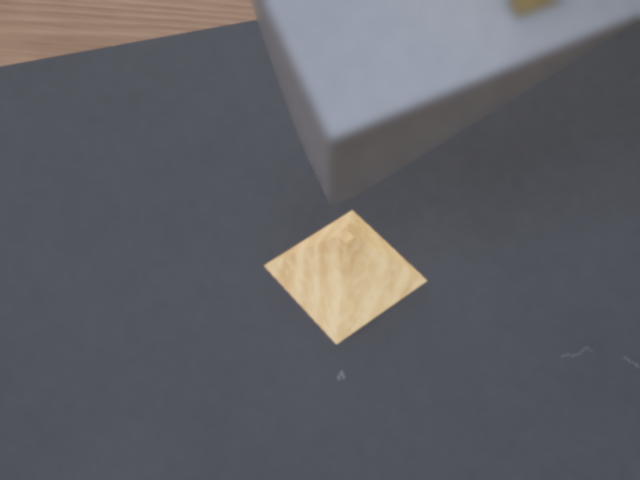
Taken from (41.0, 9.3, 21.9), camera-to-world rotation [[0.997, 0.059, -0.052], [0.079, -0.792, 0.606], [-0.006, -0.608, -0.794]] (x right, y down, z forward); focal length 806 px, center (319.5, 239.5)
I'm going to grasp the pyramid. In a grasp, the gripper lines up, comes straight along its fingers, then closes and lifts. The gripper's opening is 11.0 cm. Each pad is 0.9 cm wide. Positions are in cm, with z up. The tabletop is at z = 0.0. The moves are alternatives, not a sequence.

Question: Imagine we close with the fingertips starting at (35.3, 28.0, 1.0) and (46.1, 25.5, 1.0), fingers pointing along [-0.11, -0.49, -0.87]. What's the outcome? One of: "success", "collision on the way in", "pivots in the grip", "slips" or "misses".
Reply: misses

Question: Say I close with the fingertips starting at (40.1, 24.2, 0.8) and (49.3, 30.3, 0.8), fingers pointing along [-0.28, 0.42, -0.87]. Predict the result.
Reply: A finger hits the pyramid on the way in.

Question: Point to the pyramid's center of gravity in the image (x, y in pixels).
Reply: (345, 263)
